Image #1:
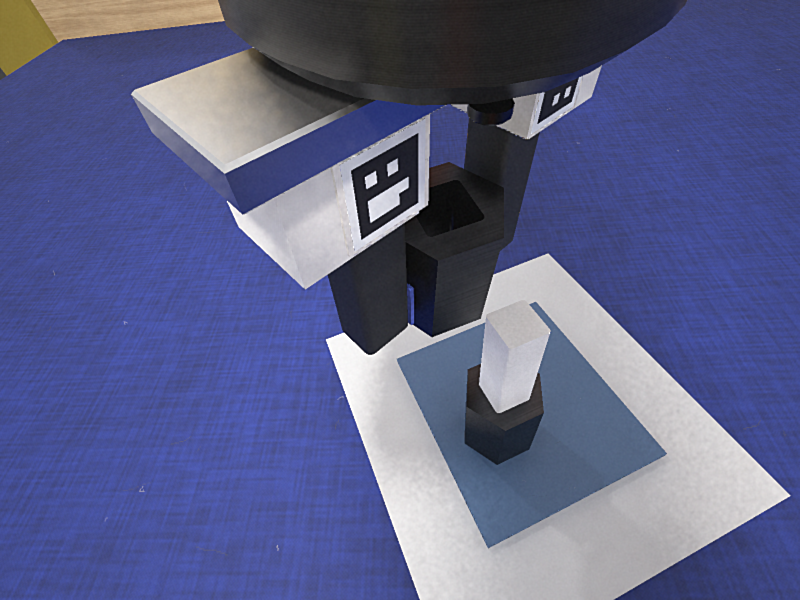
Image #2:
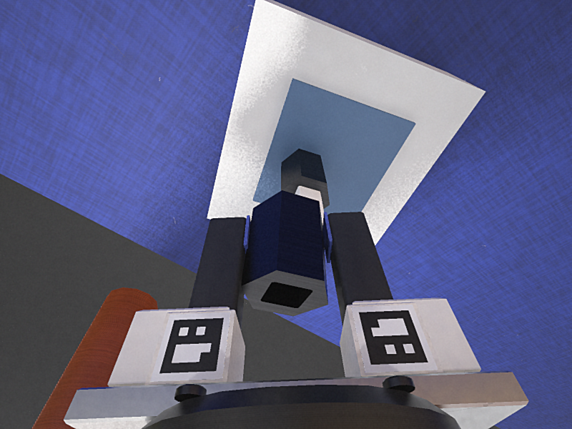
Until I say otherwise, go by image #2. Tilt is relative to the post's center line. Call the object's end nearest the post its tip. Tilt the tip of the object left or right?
Left

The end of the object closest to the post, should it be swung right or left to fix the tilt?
It should be swung left.

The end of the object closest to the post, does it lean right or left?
It leans right.

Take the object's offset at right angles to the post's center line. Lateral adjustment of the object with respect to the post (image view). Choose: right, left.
Right

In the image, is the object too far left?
Yes

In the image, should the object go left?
No

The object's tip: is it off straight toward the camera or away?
Toward, by 8°.

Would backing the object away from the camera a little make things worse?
No
